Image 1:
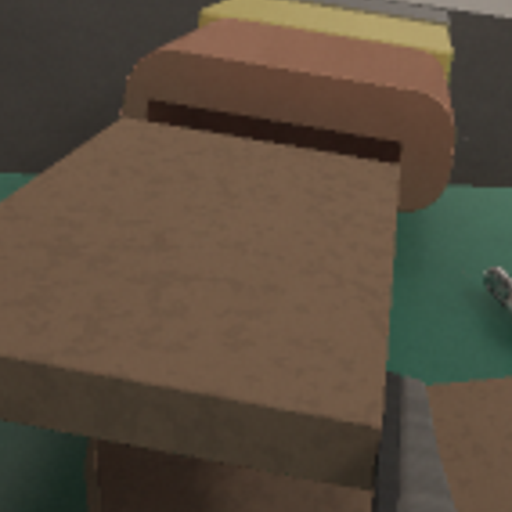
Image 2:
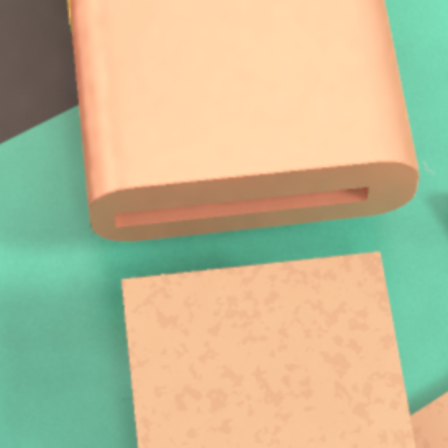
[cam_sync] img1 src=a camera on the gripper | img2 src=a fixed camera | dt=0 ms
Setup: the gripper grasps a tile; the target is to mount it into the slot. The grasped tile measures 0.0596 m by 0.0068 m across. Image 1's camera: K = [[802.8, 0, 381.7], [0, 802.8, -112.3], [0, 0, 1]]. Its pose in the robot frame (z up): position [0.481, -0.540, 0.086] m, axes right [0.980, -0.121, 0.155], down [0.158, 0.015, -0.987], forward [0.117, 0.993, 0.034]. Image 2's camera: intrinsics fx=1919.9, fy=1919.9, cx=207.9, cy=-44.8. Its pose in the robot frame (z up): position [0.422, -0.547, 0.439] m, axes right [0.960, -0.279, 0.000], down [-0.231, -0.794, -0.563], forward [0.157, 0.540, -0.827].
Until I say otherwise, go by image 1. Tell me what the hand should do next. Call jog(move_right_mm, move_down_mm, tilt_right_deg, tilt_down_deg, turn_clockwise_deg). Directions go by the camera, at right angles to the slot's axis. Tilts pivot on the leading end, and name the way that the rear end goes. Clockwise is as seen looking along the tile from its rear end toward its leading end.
jog(0.0, 0.0, 0, -1, 0)
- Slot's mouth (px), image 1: x=272, y=135
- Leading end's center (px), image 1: x=257, y=156
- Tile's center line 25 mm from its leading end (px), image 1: x=230, y=199
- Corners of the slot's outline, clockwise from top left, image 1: x=148, y=98, x=402, y=142, x=398, y=173, x=143, y=129
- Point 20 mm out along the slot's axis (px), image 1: x=254, y=161
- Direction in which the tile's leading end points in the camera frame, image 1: [0.04, 0.03, 1.00]
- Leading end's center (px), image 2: x=251, y=271
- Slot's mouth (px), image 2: x=242, y=207
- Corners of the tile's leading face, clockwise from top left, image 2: x=121, y=279, x=379, y=251, x=377, y=263, x=122, y=291
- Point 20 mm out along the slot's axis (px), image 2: x=253, y=285
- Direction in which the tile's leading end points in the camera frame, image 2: [-0.12, -0.83, 0.55]
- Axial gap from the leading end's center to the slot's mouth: 16.5 mm
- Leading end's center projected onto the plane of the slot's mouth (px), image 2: x=241, y=207
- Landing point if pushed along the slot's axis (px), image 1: x=272, y=135
